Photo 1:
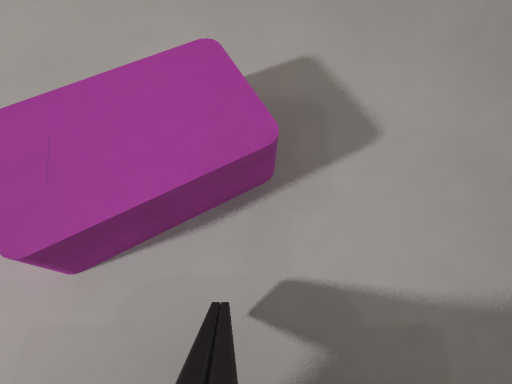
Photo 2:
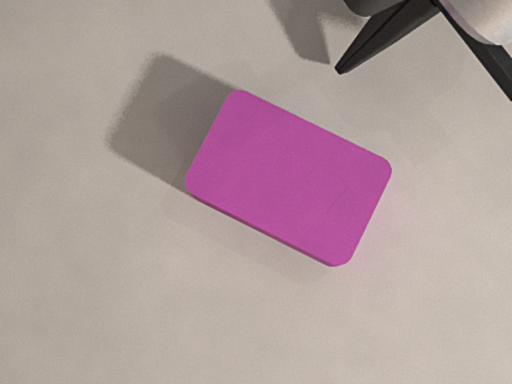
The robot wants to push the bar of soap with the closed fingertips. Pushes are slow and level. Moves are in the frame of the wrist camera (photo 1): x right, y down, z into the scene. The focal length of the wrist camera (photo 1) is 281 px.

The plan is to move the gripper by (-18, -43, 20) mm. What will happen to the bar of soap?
It slides, and turns counterclockwise by about 10° (seen from above).
